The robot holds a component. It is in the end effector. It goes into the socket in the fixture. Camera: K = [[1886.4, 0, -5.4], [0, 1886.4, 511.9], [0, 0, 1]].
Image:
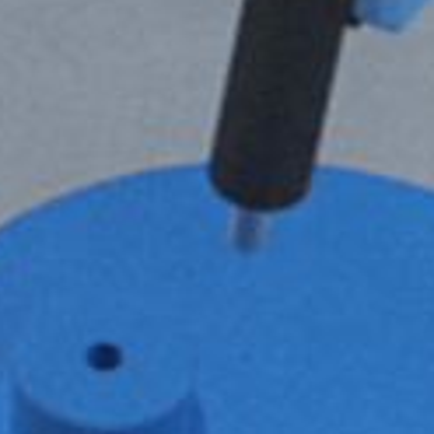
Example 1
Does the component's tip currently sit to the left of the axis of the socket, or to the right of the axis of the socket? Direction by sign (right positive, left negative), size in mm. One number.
12.1
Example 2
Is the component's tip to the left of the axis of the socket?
no
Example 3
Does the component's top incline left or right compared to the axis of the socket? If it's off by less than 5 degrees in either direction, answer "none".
none
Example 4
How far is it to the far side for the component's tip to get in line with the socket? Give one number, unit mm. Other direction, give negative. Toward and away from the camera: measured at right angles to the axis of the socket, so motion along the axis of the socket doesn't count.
-16.2
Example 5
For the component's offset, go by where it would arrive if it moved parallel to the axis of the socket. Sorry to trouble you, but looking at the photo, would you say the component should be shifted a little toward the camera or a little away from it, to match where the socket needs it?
toward
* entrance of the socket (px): (104, 355)
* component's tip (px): (244, 241)
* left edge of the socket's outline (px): (84, 353)
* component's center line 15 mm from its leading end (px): (269, 129)
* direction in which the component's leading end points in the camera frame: [-0.05, 0.59, 0.81]
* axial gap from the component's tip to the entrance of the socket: 1.5 mm
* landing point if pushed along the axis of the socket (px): (242, 252)
